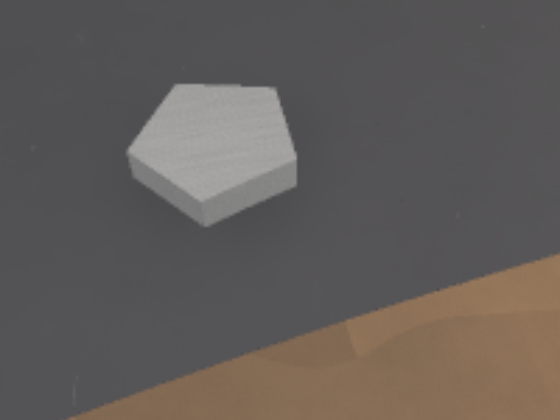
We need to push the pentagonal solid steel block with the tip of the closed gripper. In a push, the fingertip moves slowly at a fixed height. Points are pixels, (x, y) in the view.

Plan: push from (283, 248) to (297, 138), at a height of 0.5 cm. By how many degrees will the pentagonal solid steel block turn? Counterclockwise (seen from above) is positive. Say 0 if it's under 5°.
35
